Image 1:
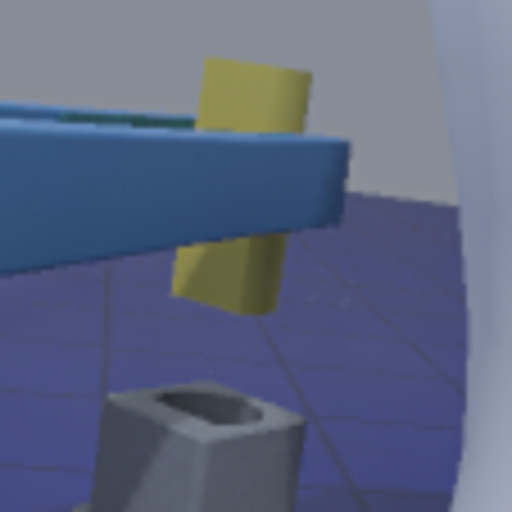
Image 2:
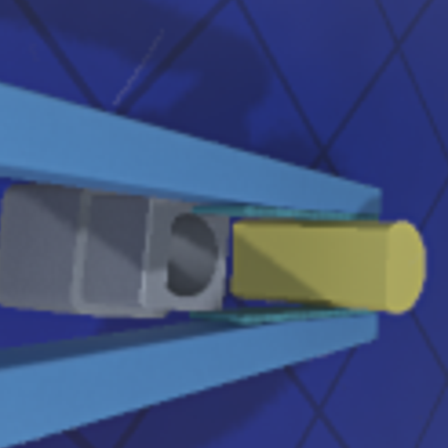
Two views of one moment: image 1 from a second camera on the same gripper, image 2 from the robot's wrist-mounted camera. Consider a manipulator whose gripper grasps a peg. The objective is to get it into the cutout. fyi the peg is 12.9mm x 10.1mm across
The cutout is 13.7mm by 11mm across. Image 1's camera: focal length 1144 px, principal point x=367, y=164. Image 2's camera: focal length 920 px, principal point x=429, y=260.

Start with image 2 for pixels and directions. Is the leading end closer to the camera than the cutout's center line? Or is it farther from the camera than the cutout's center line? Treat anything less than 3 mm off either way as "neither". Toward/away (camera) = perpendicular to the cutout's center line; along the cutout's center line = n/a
neither
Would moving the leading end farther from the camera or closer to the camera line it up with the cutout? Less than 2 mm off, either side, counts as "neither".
neither
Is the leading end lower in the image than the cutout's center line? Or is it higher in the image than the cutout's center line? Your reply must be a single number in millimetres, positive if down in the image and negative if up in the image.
0.0
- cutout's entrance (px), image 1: x=207, y=406
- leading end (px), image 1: x=224, y=301
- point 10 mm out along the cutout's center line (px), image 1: x=218, y=324
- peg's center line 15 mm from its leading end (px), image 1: x=242, y=177
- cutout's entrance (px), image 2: x=189, y=255
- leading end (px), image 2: x=249, y=258
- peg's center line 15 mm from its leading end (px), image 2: x=325, y=262
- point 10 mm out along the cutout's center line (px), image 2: x=235, y=257
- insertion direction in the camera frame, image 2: [-0.86, -0.03, 0.52]
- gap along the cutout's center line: 12.7 mm
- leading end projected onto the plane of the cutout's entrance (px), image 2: x=190, y=255
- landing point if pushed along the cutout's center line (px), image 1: x=209, y=406
